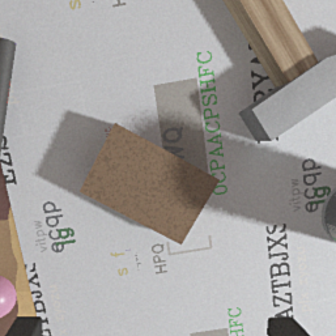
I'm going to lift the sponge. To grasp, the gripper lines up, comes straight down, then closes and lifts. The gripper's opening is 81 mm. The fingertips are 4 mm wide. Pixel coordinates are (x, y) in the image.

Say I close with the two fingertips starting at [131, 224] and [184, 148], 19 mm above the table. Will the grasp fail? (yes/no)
no
